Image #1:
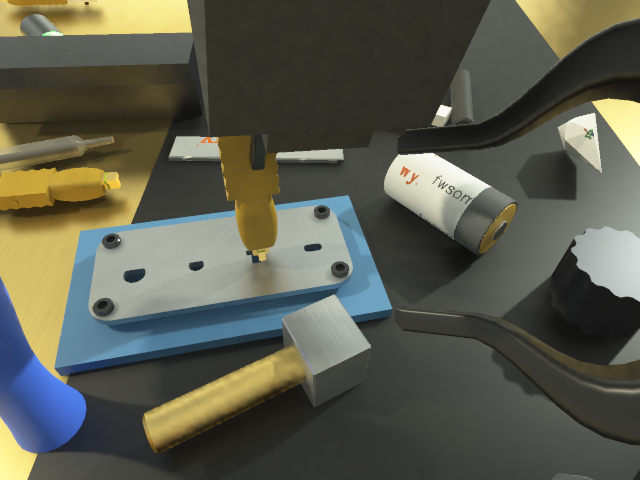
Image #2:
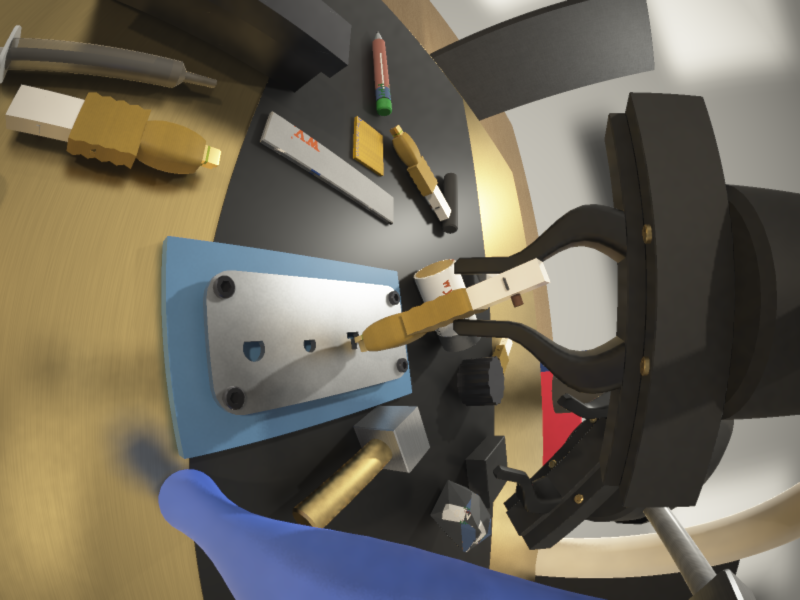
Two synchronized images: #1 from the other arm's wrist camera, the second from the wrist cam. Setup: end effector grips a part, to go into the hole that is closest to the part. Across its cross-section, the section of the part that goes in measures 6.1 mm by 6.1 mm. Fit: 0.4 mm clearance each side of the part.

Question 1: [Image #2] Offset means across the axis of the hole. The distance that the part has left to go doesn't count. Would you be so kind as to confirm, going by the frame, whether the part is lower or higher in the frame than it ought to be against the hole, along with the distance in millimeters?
Lower, 2.0 mm
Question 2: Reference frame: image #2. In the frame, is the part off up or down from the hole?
down
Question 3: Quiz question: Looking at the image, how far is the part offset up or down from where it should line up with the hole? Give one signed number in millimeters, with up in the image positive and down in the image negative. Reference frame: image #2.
-2.0 mm
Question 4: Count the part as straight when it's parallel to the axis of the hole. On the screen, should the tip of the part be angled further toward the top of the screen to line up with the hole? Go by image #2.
Yes
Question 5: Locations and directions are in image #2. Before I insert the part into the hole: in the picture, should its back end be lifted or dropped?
Dropped
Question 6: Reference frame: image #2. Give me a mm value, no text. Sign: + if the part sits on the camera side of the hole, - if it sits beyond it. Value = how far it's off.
-2.1
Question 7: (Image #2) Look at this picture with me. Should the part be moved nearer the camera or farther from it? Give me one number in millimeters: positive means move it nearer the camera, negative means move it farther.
+2.1 mm
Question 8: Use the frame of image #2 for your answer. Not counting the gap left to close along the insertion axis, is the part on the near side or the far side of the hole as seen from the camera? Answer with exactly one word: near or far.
far
